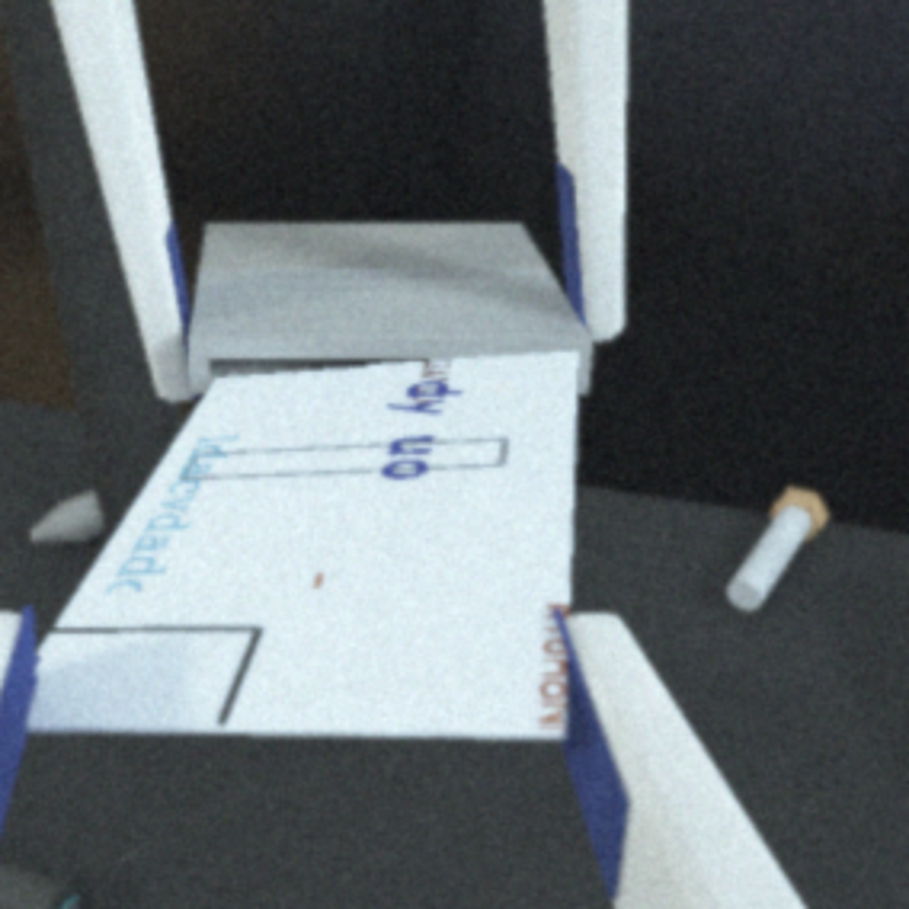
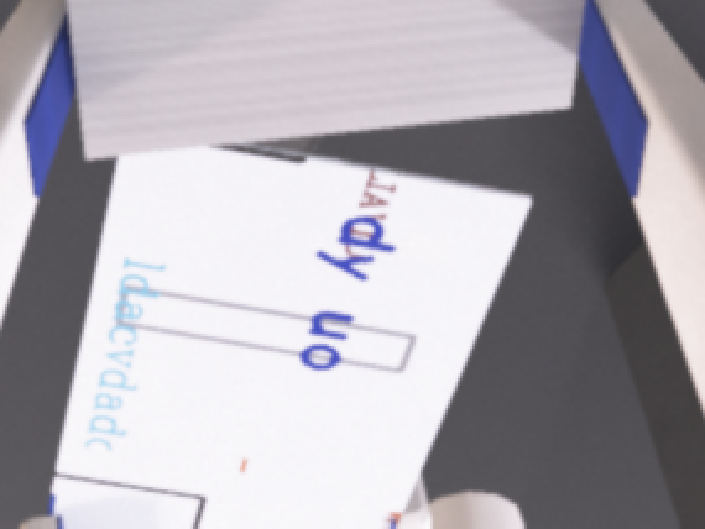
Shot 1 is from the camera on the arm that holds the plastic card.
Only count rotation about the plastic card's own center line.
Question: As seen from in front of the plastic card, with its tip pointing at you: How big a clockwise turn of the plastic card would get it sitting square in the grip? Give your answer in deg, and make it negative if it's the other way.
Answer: -9.5
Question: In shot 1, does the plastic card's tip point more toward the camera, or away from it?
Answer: away
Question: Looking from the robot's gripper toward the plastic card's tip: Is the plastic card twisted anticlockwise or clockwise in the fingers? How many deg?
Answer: anticlockwise, 9.5 degrees
